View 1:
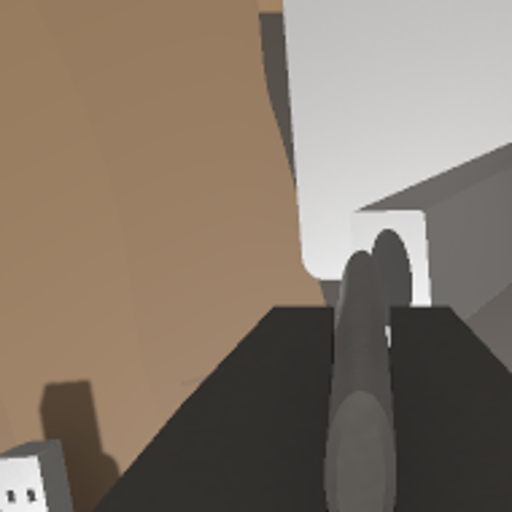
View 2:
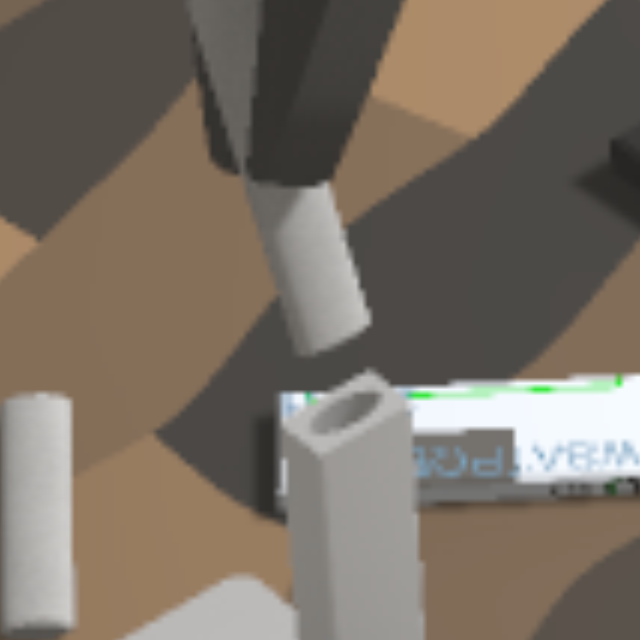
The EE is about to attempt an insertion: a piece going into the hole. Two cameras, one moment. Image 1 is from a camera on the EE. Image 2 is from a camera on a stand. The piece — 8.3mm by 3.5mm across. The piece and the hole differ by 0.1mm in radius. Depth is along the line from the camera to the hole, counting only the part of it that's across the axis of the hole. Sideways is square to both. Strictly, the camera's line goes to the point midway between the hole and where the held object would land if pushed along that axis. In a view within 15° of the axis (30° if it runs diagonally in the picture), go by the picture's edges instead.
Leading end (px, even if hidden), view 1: [361, 301]
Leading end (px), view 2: [335, 342]
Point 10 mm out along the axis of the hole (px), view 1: [345, 307]
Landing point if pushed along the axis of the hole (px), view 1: [399, 278]
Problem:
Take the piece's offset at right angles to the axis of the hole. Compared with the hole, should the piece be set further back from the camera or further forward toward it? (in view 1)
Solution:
Further back
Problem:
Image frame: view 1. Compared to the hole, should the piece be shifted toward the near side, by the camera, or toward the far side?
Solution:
Toward the far side, 1 mm.
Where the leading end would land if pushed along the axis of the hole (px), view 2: [339, 408]
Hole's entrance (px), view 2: [345, 412]
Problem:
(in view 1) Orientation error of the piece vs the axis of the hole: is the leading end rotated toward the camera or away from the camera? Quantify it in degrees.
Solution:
Away, 19°
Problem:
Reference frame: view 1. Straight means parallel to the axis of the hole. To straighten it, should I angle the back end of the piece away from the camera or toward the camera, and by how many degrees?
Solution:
Away from the camera, 19 degrees
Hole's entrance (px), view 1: [391, 279]
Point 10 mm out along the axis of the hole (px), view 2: [339, 333]
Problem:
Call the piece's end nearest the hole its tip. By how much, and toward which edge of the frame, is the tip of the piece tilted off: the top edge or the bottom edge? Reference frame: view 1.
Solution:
11° toward the top edge
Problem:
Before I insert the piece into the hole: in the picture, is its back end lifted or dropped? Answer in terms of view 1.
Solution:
Dropped
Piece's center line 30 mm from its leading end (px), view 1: [361, 425]
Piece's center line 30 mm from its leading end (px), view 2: [246, 57]
